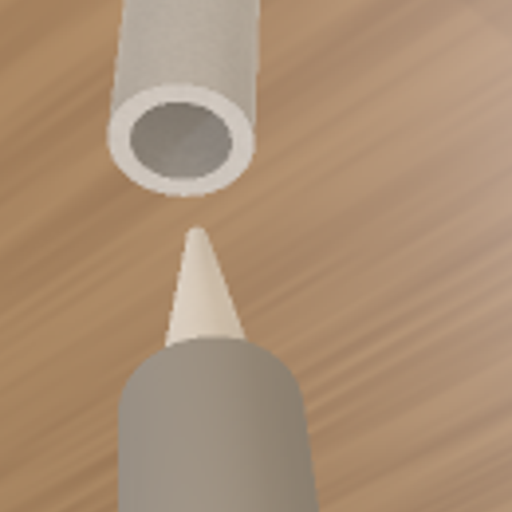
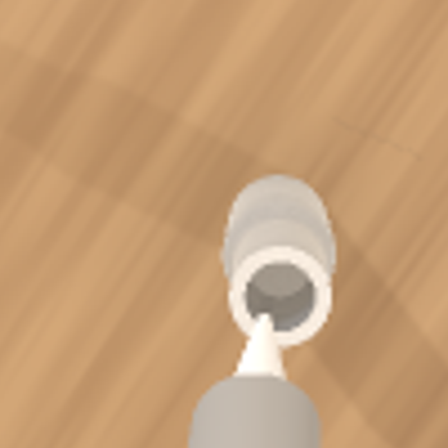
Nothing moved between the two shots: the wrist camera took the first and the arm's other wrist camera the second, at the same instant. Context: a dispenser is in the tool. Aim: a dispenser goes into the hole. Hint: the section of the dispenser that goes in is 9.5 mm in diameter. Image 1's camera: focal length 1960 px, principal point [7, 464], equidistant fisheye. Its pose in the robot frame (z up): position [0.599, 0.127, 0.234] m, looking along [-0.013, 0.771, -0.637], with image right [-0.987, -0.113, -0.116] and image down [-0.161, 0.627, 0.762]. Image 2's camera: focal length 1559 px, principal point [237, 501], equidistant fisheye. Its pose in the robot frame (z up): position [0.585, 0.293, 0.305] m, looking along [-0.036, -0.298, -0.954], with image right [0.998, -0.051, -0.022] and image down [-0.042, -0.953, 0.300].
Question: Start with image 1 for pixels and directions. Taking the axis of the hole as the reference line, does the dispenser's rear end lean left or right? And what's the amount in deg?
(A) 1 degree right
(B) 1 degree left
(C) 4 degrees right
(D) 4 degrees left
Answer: C
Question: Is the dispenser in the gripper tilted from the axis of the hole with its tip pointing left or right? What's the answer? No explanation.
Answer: Left
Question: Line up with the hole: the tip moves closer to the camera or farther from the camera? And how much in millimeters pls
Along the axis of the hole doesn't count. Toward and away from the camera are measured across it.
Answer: 0 mm
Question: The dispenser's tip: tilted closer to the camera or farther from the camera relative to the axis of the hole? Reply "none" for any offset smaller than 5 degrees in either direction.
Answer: Farther
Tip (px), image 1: [197, 235]
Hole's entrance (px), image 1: [180, 141]
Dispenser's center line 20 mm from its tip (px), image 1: [206, 348]
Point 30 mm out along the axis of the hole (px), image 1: [162, 357]
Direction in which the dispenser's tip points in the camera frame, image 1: [0.04, -0.58, 0.81]
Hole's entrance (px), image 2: [280, 296]
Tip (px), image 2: [264, 320]
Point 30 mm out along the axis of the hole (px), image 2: [281, 338]
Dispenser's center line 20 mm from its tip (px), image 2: [259, 389]
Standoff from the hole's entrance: 14 mm
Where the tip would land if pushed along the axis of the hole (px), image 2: [265, 301]
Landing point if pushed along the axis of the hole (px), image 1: [203, 140]
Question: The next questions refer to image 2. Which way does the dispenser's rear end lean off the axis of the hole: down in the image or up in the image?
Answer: Down
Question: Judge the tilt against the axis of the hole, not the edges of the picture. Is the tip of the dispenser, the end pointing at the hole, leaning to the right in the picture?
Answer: Yes
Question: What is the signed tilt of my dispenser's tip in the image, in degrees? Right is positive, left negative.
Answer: 2°
